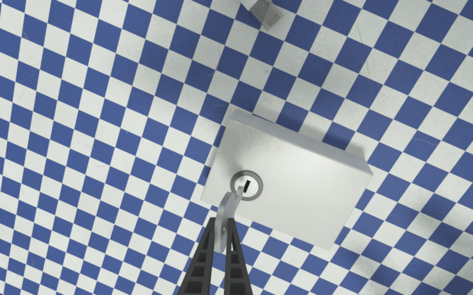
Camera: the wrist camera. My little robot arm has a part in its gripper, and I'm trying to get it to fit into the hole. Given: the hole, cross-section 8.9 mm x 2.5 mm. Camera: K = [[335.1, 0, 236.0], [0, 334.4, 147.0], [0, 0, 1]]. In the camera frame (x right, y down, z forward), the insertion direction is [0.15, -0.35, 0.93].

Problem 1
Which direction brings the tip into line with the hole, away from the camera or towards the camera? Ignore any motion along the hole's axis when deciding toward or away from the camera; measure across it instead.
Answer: Away
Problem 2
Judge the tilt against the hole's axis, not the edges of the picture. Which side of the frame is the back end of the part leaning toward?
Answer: Left
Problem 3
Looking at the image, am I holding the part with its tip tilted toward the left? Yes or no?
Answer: No
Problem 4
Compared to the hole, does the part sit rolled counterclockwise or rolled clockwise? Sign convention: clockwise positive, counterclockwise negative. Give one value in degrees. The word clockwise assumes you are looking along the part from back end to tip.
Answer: -17
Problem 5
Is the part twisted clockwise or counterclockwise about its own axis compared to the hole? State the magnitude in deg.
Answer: 17° counterclockwise
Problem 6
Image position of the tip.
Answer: [242, 188]
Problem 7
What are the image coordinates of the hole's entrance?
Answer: [246, 186]
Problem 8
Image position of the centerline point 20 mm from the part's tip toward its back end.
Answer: [233, 205]
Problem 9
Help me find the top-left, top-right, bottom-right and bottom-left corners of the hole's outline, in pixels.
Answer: [247, 179], [250, 181], [245, 193], [241, 191]
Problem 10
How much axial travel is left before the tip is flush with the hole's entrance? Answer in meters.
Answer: 0.0089 m
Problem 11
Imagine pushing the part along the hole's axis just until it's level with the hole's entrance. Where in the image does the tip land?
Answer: [244, 181]
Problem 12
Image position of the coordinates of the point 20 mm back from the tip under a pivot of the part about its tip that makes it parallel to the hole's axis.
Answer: [237, 205]
